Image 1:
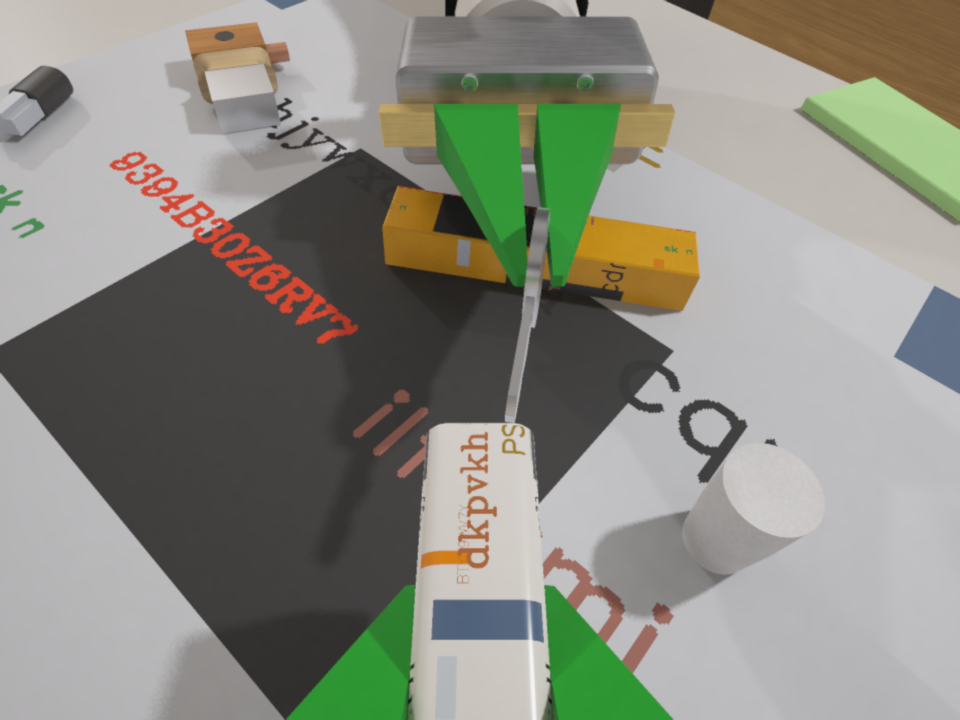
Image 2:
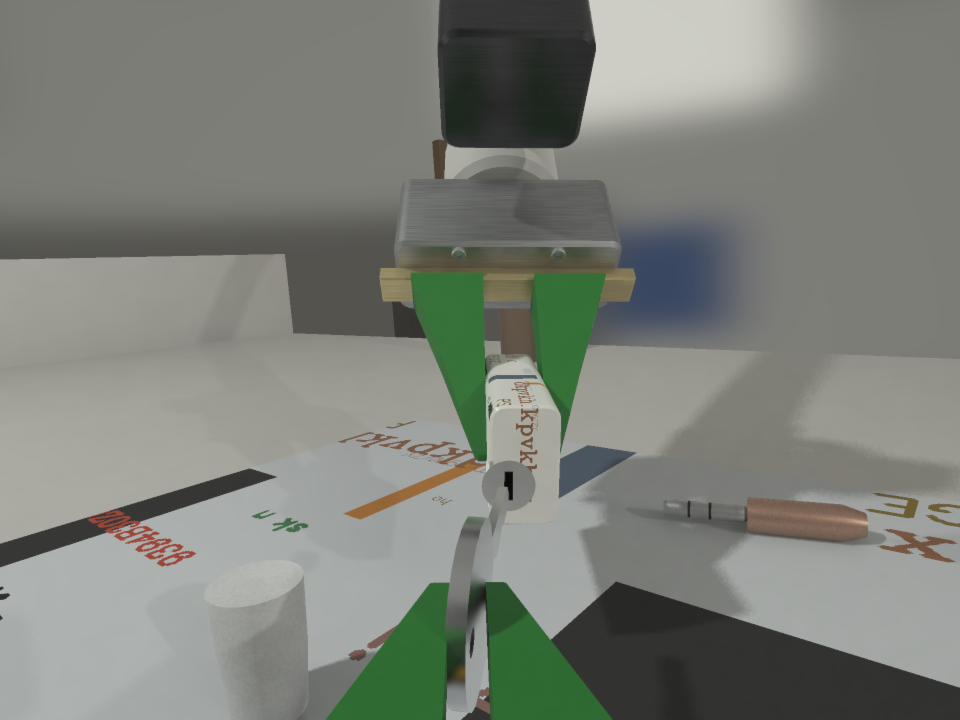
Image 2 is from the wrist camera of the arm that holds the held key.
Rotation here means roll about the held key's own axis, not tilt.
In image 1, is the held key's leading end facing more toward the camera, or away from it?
Toward
